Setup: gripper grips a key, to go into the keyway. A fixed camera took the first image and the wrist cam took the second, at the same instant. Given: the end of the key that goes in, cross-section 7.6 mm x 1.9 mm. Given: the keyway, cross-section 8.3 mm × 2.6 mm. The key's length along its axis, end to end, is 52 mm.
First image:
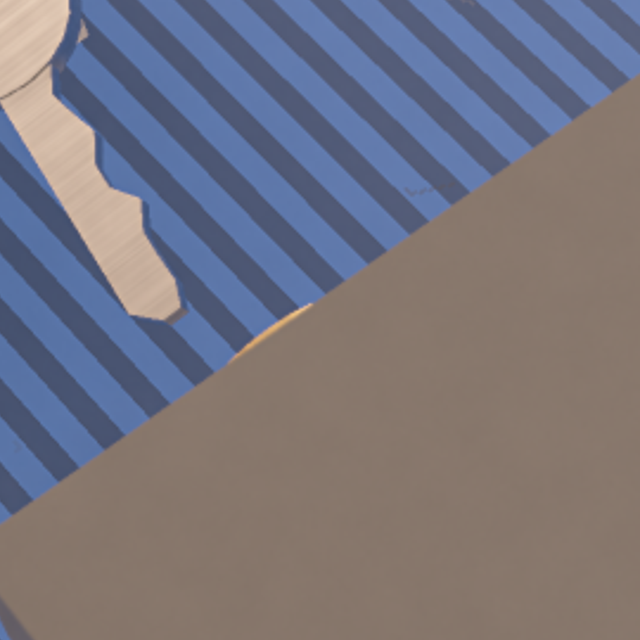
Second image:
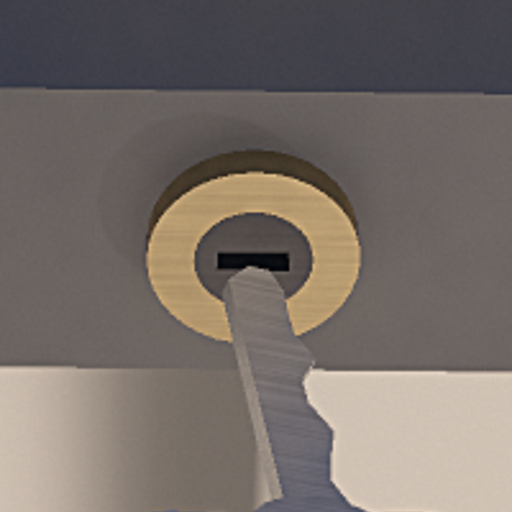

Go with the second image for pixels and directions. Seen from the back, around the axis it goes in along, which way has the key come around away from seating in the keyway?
Clockwise

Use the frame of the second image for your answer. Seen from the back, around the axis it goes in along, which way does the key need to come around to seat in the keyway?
Counterclockwise

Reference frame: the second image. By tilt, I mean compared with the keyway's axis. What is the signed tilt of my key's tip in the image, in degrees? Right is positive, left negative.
-8°

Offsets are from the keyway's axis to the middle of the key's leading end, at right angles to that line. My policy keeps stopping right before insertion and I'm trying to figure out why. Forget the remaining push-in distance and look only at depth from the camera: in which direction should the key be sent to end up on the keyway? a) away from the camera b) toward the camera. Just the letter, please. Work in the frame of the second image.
a

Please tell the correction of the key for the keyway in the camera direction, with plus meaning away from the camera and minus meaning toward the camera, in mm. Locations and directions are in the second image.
+13.2 mm

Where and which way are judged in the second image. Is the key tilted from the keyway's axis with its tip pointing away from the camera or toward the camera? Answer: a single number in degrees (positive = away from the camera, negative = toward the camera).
-1
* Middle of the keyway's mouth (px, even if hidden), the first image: (284, 388)
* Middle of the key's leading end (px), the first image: (176, 316)
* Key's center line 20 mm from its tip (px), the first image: (88, 174)
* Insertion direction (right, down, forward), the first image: [0.64, 0.65, -0.40]
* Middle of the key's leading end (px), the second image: (255, 276)
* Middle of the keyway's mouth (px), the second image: (253, 261)
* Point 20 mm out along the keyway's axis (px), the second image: (258, 376)
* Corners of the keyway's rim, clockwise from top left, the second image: (217, 251), (290, 252), (289, 270), (216, 269)
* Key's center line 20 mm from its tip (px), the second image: (291, 409)
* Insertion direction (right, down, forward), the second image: [0.00, -0.55, 0.84]
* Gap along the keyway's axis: 20.0 mm
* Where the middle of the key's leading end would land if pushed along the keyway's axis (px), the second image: (250, 164)
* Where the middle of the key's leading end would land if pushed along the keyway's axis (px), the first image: (293, 452)
